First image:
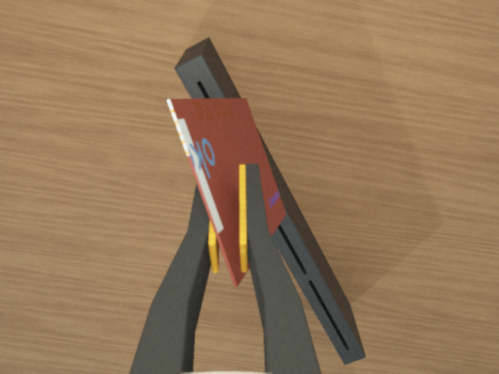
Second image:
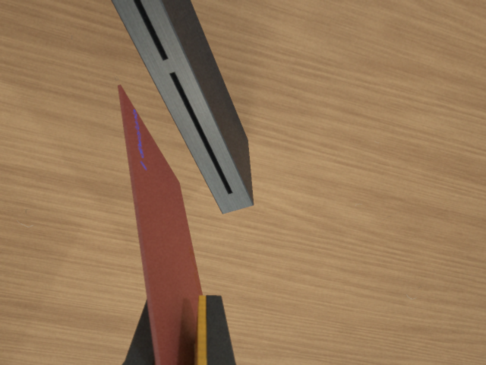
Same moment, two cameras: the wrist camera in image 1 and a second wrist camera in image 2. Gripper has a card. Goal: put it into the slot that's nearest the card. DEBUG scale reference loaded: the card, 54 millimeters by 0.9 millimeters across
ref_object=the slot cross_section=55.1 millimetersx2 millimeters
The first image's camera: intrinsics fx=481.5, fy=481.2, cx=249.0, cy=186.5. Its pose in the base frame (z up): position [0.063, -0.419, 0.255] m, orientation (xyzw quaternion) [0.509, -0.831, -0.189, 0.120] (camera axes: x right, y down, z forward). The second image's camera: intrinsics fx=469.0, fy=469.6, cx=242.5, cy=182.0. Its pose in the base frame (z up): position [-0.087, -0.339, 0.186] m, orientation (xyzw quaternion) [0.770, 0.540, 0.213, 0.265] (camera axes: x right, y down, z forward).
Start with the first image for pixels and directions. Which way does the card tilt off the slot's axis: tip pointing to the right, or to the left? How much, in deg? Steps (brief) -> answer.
Tip at (265, 156)
50 mm back along its center line: (236, 174)
If it were straight, that would be at (271, 211)
The difference has a component of 34.5 px to the left
At about 2.91 px/mm, that's 34.5 / 2.91 = 11.9 mm
Its tail end leans asin(11.9 / 50) = 14° that way, so its tip points to the right
Final answer: right, 14°
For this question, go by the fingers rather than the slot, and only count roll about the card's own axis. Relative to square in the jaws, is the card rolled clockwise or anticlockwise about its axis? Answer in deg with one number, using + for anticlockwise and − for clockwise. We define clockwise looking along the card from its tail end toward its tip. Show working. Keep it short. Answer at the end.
Across its tip, its midline runs from (246, 101) to (284, 211)
Square in the fingers, that would run from (264, 97) to (266, 213)
So it's rolled about 19° anticlockwise
Final answer: +19
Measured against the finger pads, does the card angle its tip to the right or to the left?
right
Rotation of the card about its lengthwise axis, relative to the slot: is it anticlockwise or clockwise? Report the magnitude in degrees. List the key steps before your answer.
Across its tip, its midline runs from (246, 101) to (284, 211)
Matched to the slot, that would run from (241, 103) to (289, 209)
So it's rolled about 5° clockwise
Final answer: clockwise, 5°
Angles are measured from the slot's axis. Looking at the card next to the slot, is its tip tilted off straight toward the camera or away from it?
Its tip is tilted off away from the camera.
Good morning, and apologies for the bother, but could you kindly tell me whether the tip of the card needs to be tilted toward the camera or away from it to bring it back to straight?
Toward
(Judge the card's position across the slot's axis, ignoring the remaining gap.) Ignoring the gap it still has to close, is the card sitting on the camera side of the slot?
No
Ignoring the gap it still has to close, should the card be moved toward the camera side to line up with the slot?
Yes
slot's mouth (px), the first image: (228, 135)
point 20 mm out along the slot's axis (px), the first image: (226, 151)
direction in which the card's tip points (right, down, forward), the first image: [0.23, -0.18, 0.96]
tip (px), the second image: (153, 140)
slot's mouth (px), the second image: (204, 139)
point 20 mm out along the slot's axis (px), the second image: (202, 174)
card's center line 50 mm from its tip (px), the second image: (178, 283)
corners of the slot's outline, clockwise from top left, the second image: (169, 74), (175, 72), (232, 192), (227, 193)
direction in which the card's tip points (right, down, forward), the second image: [-0.24, -0.81, 0.53]
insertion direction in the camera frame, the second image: [-0.04, -0.64, 0.77]
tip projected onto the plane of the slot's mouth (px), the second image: (156, 120)
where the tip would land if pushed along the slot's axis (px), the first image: (264, 147)
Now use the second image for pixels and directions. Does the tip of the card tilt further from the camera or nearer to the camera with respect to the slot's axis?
nearer
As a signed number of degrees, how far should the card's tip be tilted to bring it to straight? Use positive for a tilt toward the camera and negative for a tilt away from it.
-15°
